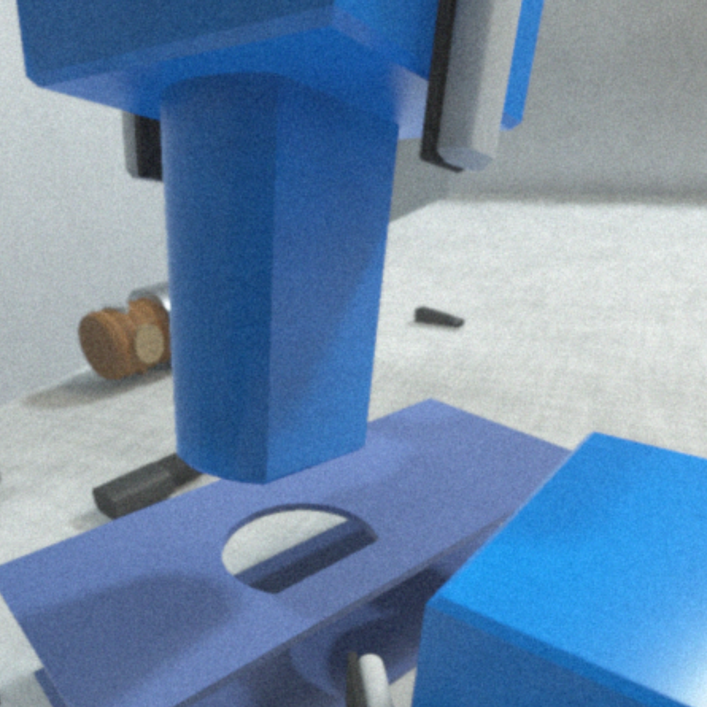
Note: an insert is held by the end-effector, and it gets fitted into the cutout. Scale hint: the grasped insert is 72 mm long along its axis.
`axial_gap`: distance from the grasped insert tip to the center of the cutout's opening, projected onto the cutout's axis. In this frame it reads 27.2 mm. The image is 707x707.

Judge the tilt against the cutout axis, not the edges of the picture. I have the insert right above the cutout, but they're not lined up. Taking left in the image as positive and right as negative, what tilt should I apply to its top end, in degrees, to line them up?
5°

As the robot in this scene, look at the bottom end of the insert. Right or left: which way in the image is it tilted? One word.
left

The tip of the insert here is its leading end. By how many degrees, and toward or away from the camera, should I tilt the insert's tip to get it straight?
10 degrees, away from the camera.

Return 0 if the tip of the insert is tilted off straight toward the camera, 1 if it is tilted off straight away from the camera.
0

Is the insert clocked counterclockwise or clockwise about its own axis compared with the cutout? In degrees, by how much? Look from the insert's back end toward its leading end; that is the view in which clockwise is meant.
14° counterclockwise

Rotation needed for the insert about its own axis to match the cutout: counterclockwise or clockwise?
clockwise

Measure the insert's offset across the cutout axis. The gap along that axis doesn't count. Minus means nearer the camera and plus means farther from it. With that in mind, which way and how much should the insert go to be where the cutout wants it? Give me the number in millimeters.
+9.8 mm

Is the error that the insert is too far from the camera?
No

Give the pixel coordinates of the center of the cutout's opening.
[300, 544]

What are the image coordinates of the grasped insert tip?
[275, 455]

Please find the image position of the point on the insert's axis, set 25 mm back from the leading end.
[280, 303]

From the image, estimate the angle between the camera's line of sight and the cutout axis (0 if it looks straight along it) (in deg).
54

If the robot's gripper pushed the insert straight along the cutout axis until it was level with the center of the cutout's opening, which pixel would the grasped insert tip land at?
[281, 572]

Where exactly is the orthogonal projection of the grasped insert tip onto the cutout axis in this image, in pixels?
[297, 431]
